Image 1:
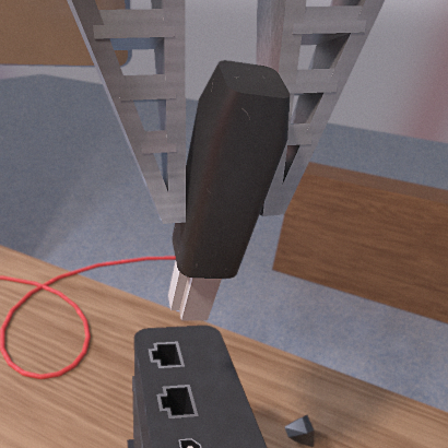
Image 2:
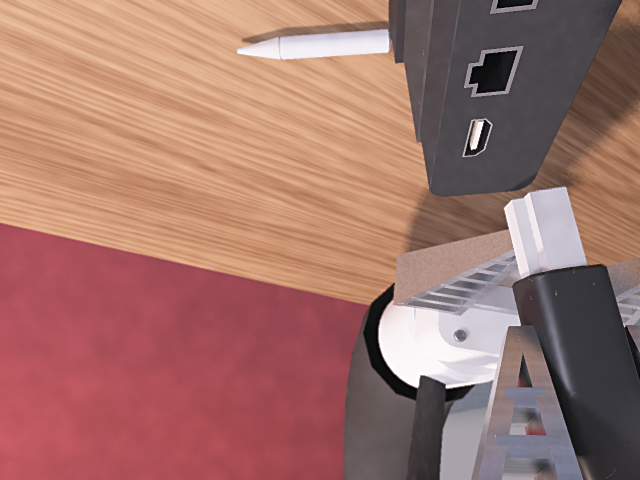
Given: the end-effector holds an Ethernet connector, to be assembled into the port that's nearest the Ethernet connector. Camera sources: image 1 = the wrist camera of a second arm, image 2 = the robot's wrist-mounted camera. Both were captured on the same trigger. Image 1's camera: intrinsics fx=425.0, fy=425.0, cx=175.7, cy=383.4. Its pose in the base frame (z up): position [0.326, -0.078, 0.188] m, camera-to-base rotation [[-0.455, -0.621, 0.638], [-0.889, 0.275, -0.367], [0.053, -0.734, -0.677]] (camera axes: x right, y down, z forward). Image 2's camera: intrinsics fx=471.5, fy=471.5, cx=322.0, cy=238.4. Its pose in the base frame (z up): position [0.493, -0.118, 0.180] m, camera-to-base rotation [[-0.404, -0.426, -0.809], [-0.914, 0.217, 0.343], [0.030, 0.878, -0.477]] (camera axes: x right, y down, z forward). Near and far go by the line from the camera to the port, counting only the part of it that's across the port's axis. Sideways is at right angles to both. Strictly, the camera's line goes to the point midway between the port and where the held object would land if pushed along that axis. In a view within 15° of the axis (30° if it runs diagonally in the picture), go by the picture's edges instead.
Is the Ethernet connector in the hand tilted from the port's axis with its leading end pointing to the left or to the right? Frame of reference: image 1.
left
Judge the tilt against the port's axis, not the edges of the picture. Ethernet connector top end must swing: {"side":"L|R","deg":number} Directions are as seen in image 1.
{"side":"L","deg":7.6}
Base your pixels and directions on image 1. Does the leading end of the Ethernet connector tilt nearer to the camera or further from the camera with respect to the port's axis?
further
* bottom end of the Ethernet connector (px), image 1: (190, 303)
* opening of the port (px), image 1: (179, 401)
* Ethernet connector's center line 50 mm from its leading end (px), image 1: (253, 79)
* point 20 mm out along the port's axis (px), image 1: (183, 349)
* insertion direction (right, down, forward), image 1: [-0.05, 0.73, 0.68]
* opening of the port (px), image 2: (495, 72)
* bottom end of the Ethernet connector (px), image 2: (536, 198)
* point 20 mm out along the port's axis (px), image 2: (515, 140)
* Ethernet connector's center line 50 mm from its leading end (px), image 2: (608, 477)
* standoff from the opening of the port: 34.6 mm
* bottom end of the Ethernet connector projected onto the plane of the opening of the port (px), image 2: (499, 72)
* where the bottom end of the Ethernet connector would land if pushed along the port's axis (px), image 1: (182, 400)
